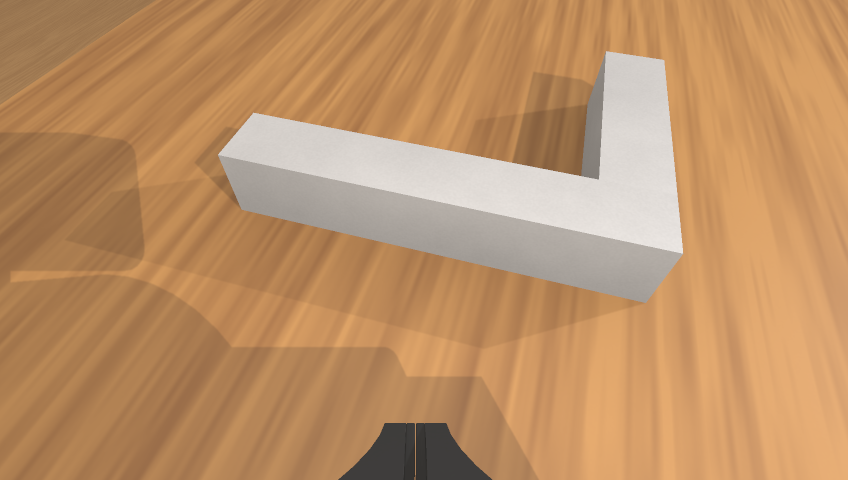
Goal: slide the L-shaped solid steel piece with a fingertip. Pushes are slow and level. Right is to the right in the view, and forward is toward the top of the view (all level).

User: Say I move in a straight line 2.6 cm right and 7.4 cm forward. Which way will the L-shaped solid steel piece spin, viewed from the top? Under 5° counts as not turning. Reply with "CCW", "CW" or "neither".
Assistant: neither
